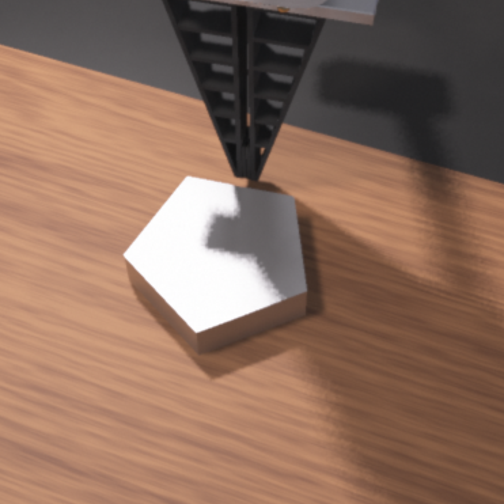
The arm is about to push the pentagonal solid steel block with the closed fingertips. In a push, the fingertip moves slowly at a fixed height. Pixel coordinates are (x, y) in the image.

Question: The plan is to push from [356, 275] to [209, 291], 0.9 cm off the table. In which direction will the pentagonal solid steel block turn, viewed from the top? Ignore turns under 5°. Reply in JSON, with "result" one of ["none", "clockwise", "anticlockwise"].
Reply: {"result": "clockwise"}
